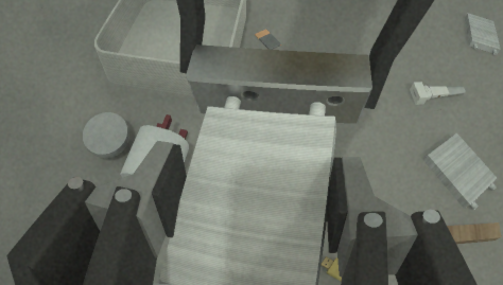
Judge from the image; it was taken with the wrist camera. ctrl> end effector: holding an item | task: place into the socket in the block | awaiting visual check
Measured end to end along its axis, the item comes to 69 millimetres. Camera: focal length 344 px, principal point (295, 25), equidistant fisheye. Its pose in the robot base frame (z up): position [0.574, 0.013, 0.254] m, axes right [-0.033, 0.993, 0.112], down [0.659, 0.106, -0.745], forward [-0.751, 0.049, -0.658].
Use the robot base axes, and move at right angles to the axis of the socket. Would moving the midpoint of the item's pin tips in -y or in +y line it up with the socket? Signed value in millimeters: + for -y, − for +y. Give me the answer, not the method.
-6
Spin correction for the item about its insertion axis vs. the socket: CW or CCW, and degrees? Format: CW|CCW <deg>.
CW 10
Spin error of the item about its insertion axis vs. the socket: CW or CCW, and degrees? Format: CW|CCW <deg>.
CCW 10
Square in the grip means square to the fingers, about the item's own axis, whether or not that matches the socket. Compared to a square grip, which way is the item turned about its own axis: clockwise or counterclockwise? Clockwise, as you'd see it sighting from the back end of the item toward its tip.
Counterclockwise
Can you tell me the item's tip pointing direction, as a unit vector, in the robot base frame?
[-0.99, 0.10, 0.13]
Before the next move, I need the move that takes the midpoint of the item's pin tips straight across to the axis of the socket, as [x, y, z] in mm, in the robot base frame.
[0.0, 6.4, -0.2]
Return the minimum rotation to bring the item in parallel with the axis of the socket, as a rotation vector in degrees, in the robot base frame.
[1, -2, 5]
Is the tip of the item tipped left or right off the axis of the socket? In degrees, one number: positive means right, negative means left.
6
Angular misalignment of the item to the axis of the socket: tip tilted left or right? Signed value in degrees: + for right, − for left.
6
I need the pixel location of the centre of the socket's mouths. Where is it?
(292, 99)
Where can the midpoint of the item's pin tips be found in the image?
(274, 102)
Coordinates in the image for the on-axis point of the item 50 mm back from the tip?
(246, 241)
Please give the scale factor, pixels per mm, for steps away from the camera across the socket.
1.4
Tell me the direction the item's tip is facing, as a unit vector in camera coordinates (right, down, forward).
[0.14, -0.74, 0.66]
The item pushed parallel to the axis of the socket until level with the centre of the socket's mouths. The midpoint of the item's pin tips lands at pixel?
(275, 97)
